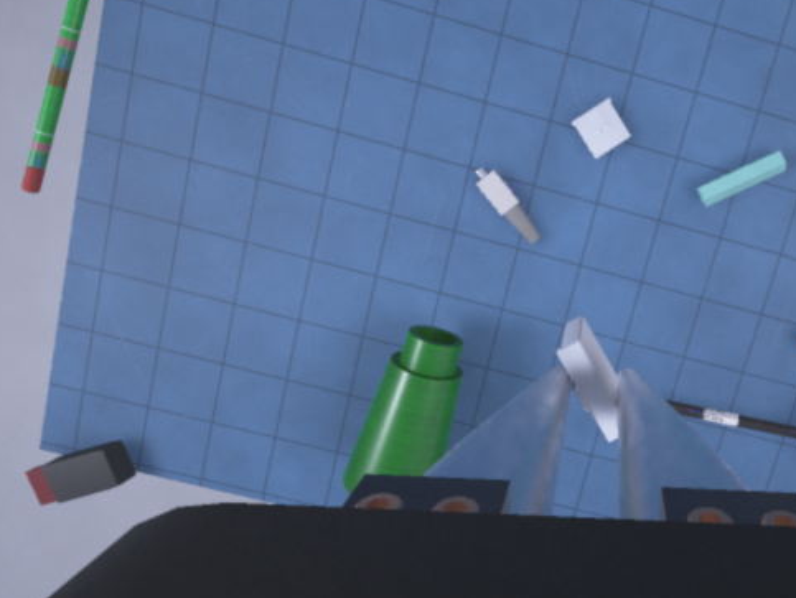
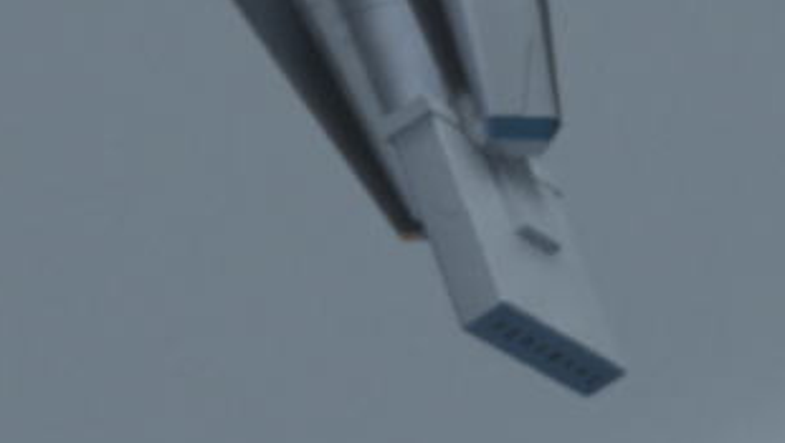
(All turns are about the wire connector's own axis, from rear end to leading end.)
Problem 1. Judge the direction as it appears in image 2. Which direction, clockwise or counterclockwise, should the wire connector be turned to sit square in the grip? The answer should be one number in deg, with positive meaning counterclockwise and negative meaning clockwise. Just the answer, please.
+31.3
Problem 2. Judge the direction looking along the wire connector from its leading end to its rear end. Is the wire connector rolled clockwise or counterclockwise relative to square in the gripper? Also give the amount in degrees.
31.3 degrees clockwise
